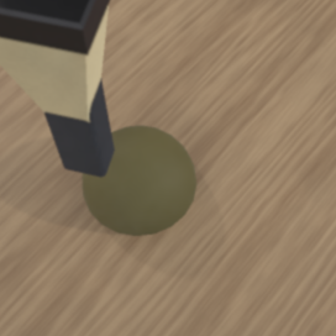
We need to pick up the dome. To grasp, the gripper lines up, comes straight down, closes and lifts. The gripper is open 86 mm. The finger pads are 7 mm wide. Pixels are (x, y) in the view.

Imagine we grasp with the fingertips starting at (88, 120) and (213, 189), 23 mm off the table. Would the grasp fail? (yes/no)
yes
